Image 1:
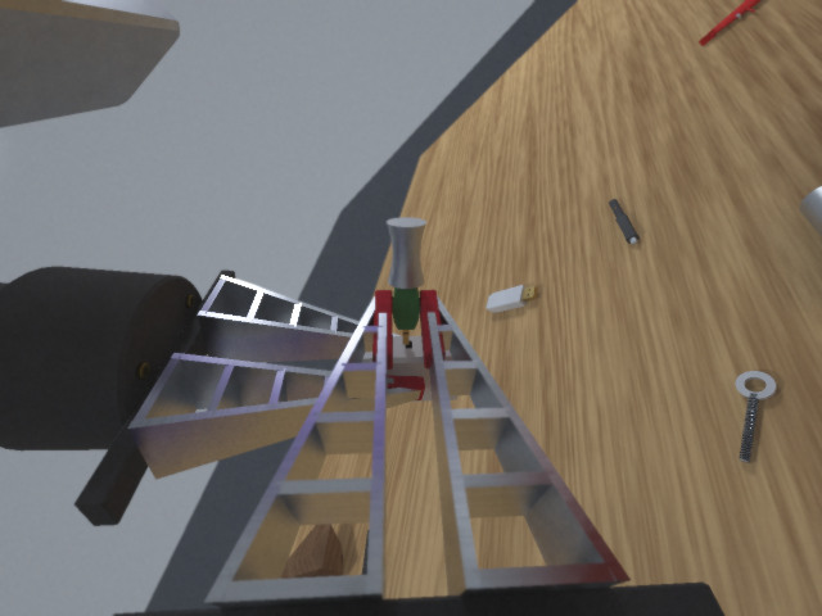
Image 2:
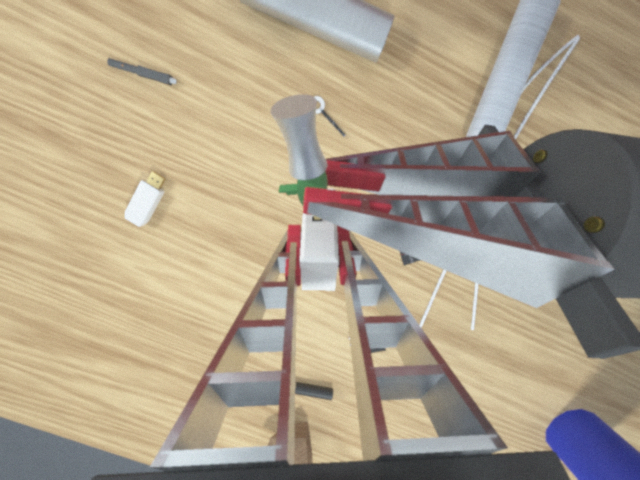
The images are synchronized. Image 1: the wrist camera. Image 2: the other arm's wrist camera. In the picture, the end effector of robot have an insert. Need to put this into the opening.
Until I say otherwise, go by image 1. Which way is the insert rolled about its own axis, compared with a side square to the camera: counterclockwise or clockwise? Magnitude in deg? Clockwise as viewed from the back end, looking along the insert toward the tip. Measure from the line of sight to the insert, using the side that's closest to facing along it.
Hard to tell from this view: probably between 33 deg clockwise and 7 deg counterclockwise. I'd look again from closer, or from another side.
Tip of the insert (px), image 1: (405, 341)
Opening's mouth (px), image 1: (408, 344)
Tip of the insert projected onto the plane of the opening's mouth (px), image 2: (319, 221)
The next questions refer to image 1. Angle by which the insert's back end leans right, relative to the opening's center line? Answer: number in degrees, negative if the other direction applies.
-1
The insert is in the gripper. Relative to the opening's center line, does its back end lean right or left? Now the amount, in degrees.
Left, 1 deg
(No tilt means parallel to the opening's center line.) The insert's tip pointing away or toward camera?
toward
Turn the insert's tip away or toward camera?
away
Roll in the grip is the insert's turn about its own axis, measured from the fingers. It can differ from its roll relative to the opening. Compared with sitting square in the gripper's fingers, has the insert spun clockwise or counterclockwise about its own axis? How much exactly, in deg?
Can't tell exactly from this view: somewhere between 23 deg clockwise and 5 deg counterclockwise. I'd look again from closer, or from another side.
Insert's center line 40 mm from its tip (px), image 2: (297, 122)
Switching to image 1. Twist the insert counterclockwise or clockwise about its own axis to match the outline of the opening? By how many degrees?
Hard to tell from this view: somewhere between 18 deg clockwise and 10 deg counterclockwise. I'd look again from closer, or from another side.
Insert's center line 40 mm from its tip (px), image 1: (406, 236)
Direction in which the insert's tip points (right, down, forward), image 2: [0.16, 0.60, 0.79]
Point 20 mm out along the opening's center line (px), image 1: (409, 302)
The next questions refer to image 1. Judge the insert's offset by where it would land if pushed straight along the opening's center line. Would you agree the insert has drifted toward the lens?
Yes
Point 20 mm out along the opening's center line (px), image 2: (317, 180)
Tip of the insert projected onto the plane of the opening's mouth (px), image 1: (405, 346)
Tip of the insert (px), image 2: (320, 217)
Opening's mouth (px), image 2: (317, 218)
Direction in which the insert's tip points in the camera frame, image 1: [-0.01, 0.89, 0.46]
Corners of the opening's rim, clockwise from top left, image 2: (311, 216), (322, 216), (322, 221), (311, 221)
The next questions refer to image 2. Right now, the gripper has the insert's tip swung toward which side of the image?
Right
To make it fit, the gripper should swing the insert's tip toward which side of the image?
Left
